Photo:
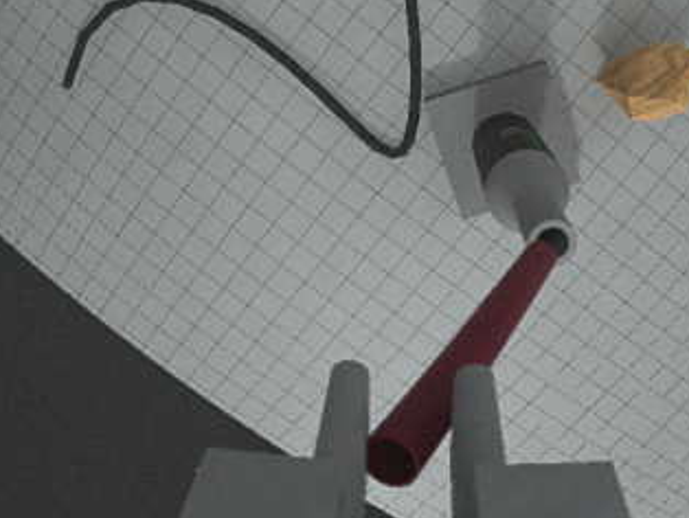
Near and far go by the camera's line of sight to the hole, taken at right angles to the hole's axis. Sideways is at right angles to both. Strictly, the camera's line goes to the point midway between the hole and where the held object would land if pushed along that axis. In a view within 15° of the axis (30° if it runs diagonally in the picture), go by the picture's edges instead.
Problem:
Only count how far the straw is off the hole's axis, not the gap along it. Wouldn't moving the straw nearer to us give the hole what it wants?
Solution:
No

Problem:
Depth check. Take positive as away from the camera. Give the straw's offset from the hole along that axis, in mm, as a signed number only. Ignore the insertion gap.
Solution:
-3.0

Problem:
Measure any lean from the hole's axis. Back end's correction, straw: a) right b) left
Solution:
a

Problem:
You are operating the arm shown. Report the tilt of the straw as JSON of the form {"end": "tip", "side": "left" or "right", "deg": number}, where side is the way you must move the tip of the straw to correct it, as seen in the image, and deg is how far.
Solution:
{"end": "tip", "side": "left", "deg": 17}

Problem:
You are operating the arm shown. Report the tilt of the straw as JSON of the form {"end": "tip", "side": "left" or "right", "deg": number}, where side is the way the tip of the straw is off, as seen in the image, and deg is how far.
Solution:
{"end": "tip", "side": "right", "deg": 17}

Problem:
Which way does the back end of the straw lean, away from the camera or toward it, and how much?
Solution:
Toward the camera, 12 degrees.

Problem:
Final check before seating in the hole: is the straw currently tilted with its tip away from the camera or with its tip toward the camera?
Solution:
It is tilted with its tip 12° away from the camera.

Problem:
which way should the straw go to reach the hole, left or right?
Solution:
right
